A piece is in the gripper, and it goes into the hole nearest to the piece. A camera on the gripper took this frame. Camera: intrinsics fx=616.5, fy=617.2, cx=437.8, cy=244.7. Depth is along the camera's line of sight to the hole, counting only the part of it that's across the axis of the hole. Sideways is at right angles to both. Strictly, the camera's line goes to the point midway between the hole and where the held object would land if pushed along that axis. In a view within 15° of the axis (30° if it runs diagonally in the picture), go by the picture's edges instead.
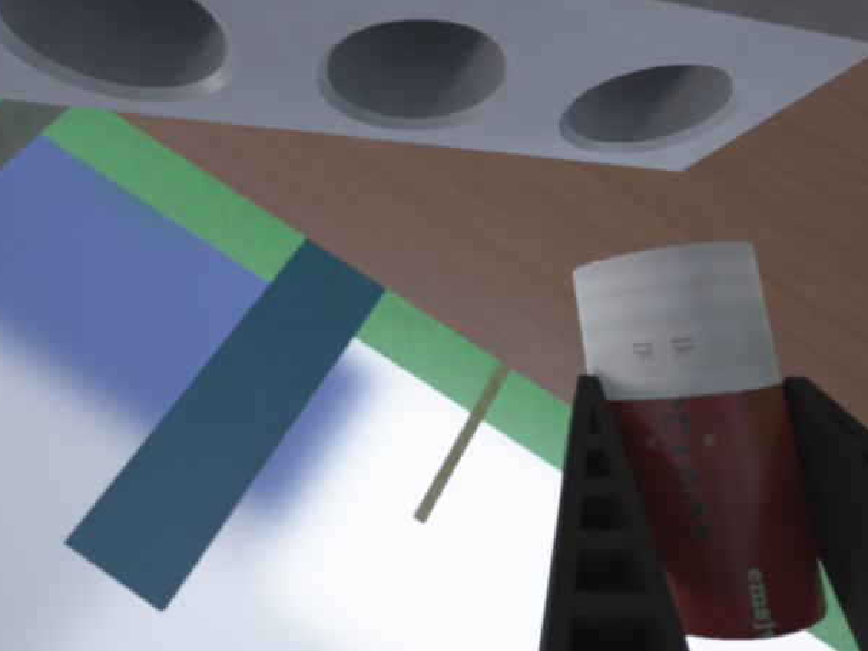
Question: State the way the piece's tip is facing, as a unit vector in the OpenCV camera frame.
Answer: [-0.11, -0.98, 0.19]

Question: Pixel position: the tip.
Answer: (658, 258)

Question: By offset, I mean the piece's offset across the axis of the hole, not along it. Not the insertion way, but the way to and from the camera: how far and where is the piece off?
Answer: 7.6 mm too close to the camera

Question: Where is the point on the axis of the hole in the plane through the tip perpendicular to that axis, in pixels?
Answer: (671, 266)

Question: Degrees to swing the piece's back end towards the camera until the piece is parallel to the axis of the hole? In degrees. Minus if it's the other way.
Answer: 7

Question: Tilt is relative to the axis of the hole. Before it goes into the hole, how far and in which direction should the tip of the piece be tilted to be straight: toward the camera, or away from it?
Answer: 7° away from the camera

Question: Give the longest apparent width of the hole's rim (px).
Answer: 170 px

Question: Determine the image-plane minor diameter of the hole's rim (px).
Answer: 72 px

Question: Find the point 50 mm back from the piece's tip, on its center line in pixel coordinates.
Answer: (707, 533)

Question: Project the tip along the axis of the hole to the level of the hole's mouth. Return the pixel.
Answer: (635, 101)

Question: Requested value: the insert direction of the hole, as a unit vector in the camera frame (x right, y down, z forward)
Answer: [-0.04, -0.96, 0.29]

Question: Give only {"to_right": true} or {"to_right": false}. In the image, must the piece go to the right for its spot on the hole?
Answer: {"to_right": true}

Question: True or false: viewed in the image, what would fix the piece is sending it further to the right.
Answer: True

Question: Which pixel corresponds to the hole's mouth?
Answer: (648, 115)

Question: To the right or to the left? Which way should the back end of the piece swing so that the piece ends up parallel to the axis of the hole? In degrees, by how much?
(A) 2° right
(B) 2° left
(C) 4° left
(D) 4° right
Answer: B

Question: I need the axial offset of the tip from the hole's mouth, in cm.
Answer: 3.45 cm

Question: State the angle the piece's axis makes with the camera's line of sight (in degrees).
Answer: 83°
